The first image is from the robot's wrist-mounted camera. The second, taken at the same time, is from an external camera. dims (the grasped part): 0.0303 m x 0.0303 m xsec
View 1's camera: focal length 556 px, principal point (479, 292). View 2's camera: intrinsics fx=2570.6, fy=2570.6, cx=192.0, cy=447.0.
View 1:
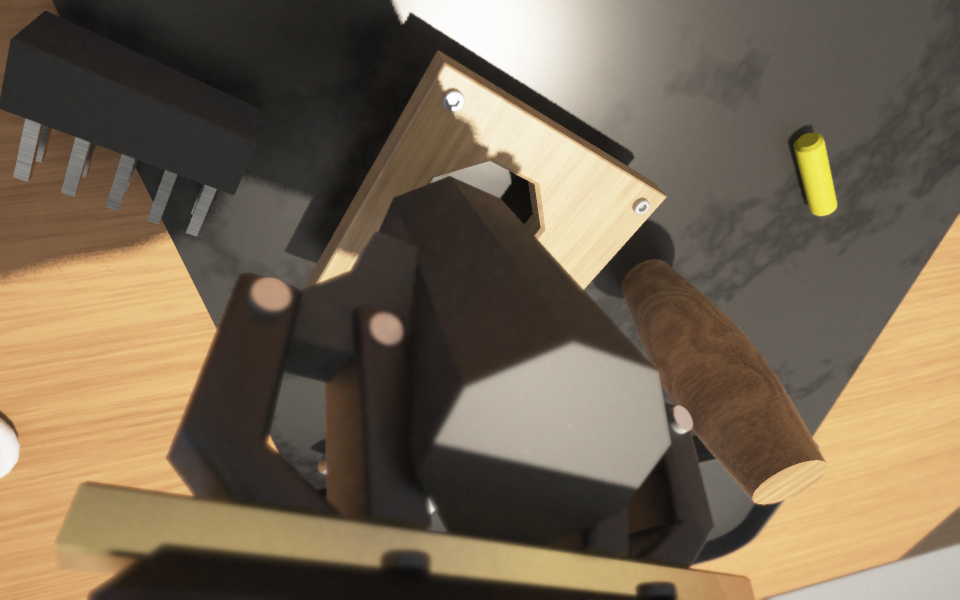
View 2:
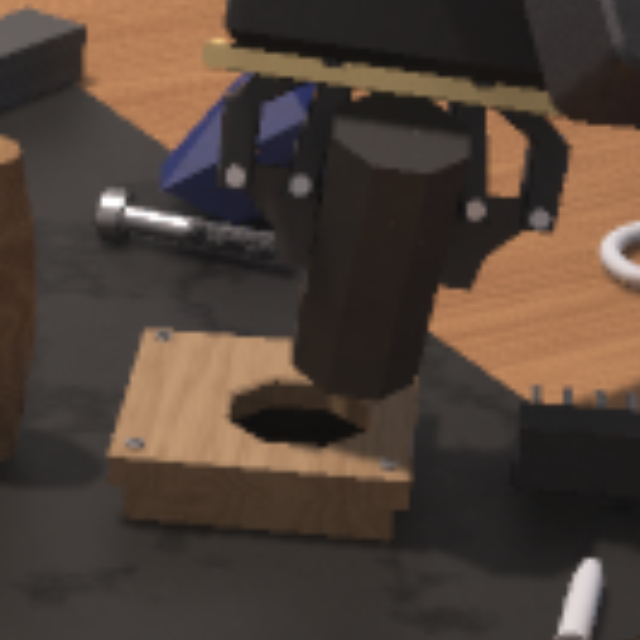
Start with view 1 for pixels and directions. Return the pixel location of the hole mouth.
(476, 227)

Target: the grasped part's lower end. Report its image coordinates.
(445, 248)

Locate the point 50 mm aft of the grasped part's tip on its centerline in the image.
(512, 380)

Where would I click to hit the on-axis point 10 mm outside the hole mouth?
(485, 251)

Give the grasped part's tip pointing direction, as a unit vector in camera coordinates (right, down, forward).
[-0.25, -0.45, 0.86]

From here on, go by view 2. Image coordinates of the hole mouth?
(299, 410)

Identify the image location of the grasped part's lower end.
(353, 357)

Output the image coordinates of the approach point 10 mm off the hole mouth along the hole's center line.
(301, 373)

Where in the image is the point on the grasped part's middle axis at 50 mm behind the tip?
(389, 189)

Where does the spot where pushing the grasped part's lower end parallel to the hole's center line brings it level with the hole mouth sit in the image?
(349, 413)

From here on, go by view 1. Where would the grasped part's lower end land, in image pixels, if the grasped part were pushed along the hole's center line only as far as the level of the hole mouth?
(433, 211)

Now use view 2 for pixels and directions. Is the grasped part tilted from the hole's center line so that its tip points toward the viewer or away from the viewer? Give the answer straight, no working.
Away

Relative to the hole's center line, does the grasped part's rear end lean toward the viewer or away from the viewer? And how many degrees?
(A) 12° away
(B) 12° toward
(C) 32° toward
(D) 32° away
B
